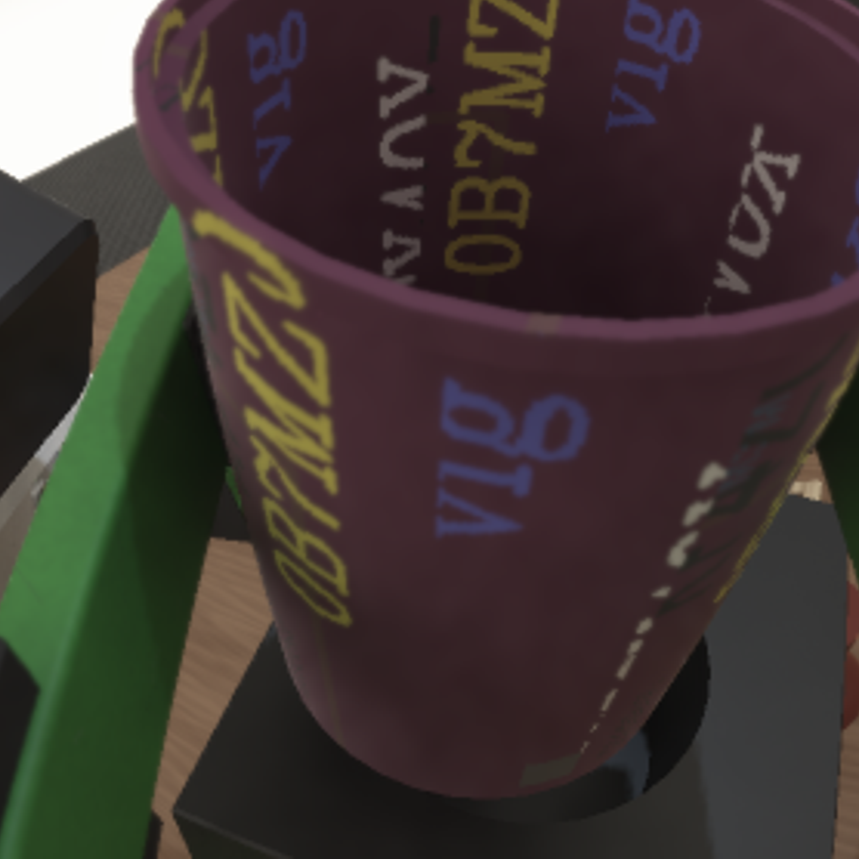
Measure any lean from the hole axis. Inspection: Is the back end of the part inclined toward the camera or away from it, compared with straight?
The back end is inclined 2° toward the camera.
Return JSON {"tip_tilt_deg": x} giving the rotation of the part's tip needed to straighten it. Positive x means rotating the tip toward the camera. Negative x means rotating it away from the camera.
{"tip_tilt_deg": 2}
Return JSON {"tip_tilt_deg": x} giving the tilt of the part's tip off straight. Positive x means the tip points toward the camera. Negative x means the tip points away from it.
{"tip_tilt_deg": -2}
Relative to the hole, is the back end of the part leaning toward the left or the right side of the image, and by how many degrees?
Toward the left side, 4 degrees
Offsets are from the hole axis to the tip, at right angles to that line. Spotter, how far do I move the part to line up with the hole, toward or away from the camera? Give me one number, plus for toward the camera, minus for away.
-5.4 mm
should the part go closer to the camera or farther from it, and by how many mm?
farther from the camera, 5.4 mm
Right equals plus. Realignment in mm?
5.8 mm
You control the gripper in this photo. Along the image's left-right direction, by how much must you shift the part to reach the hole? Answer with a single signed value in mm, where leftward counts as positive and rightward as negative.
-5.8 mm
